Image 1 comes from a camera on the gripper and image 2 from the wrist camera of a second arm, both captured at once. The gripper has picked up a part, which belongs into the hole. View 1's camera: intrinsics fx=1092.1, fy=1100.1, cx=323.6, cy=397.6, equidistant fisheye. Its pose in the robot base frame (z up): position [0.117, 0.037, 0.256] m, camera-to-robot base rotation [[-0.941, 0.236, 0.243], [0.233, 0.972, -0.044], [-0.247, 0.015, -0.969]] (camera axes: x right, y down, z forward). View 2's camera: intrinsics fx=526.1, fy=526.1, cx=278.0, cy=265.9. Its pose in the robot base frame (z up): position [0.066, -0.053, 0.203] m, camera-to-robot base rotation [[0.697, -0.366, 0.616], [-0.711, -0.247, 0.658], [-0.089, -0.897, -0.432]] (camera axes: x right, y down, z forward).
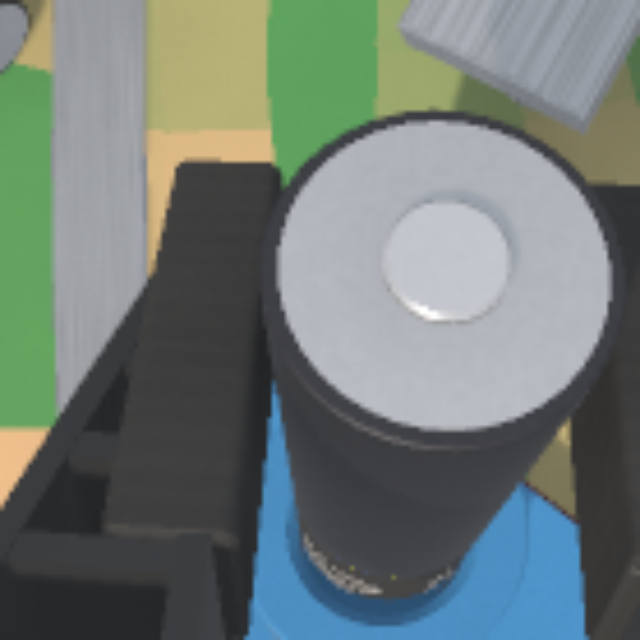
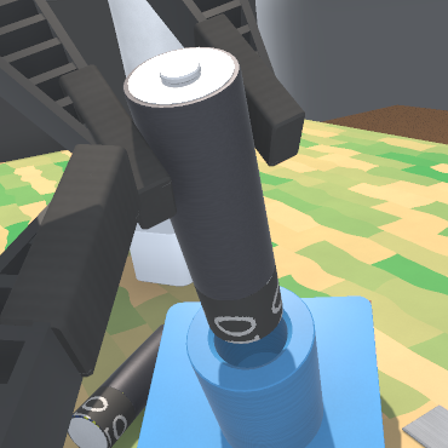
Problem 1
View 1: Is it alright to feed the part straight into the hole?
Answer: Yes. It's lined up and straight, so slide it straight in.
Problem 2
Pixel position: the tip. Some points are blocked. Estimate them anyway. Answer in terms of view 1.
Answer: (387,510)
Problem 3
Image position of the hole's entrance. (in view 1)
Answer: (383,528)
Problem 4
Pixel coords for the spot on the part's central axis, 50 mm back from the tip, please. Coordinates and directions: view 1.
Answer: (419,377)
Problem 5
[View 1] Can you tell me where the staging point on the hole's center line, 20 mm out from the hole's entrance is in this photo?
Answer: (392,494)
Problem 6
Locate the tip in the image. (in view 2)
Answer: (245,312)
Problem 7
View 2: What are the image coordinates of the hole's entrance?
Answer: (249,332)
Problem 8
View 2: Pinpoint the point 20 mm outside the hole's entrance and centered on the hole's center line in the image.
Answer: (238,288)
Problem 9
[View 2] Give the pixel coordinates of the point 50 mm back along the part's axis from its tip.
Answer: (205,165)
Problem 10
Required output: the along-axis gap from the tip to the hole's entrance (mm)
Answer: 10.0 mm
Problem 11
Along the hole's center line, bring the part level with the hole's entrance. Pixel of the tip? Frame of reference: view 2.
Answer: (250,332)
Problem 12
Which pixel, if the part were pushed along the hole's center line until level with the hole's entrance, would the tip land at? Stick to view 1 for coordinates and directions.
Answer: (383,526)
